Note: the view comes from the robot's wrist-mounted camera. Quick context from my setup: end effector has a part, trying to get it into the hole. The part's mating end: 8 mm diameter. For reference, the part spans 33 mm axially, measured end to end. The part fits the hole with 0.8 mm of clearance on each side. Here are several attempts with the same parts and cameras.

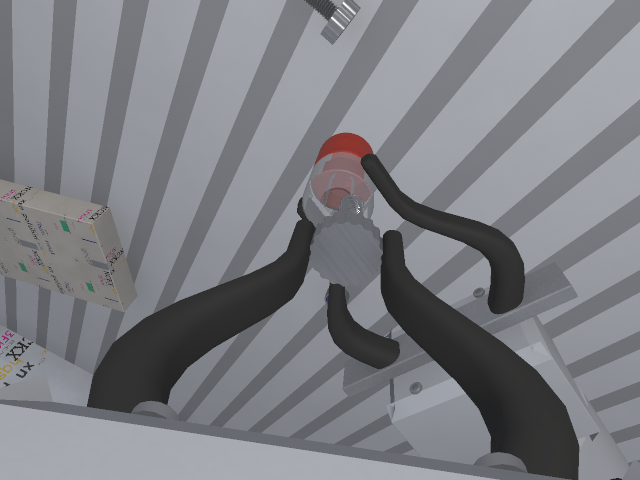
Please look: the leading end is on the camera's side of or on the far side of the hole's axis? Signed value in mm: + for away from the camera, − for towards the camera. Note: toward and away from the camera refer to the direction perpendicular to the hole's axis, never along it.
-0.6

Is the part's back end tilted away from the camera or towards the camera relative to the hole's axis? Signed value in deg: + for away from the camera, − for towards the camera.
0

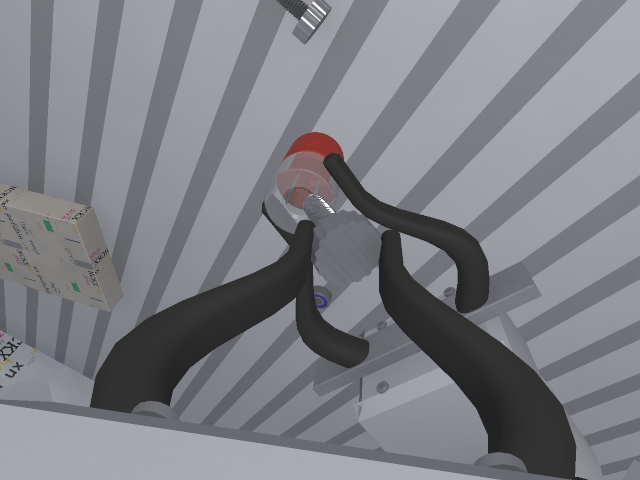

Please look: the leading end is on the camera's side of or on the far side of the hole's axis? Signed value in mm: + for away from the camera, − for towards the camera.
-2.2

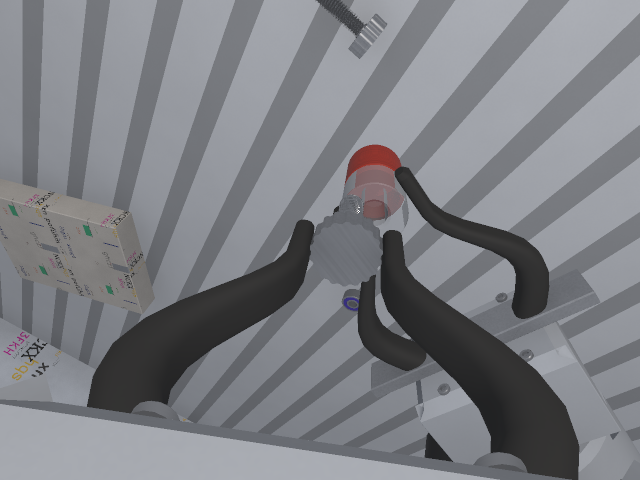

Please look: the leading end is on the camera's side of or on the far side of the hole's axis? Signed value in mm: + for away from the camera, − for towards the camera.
-6.6

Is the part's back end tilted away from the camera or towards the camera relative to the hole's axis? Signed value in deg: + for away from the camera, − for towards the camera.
0

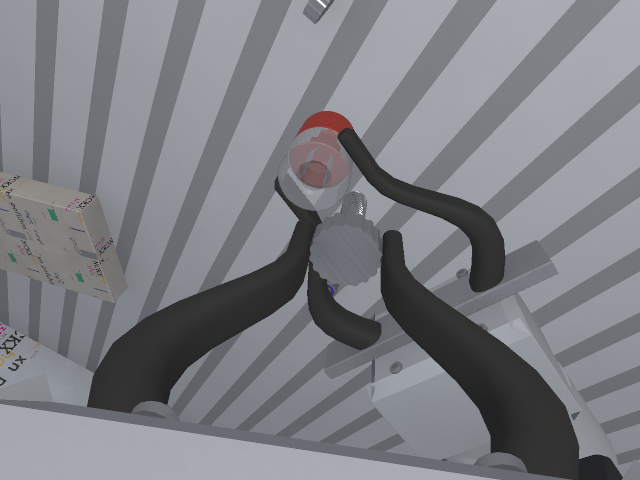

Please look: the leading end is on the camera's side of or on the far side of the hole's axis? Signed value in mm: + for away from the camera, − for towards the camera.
+4.1

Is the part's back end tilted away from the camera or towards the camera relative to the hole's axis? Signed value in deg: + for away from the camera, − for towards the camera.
+3

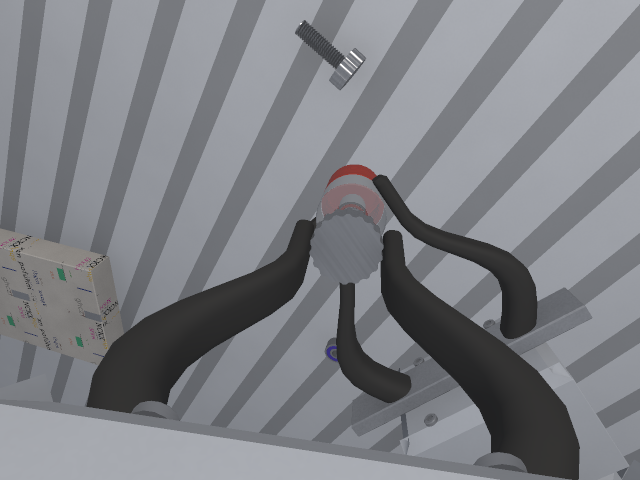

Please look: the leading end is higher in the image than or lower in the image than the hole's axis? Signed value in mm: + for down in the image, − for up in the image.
-0.7

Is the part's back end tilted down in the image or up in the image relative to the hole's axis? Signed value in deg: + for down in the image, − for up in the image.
0

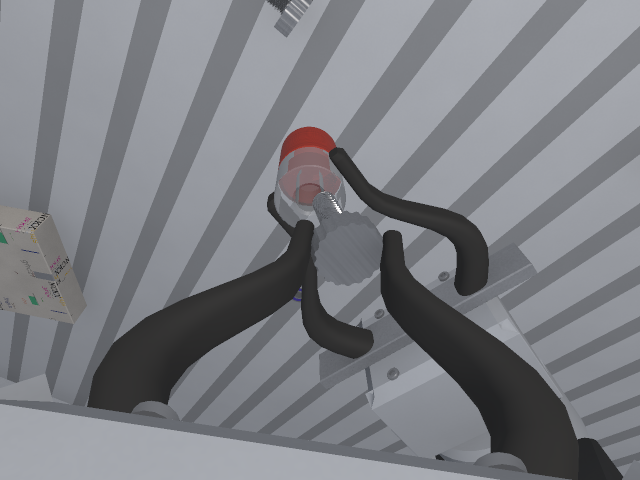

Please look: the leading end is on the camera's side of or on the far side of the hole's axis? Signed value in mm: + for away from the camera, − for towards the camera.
+0.3

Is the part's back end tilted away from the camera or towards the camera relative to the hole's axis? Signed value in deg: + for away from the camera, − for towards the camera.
+2

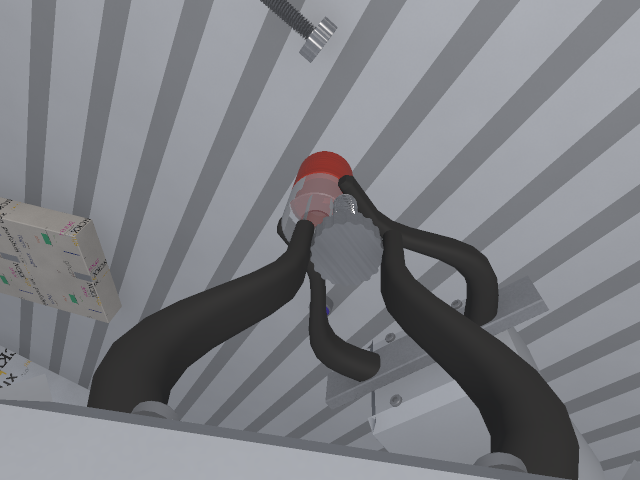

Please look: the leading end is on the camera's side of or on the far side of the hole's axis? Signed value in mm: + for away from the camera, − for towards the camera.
-9.1

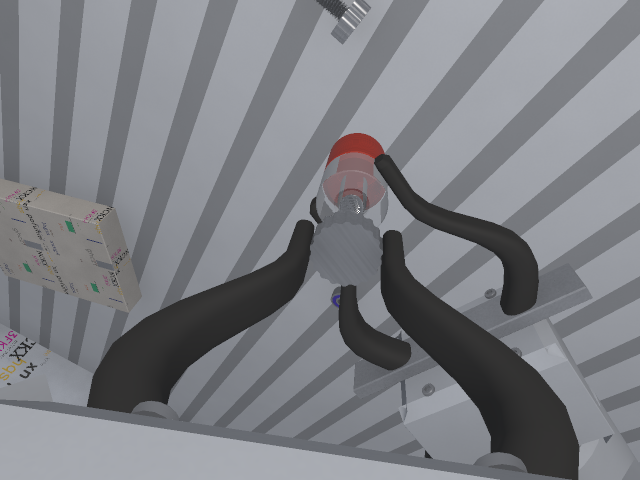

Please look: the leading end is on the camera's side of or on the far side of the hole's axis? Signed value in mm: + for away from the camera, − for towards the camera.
0.0

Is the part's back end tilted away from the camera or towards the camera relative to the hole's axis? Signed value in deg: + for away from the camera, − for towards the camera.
0
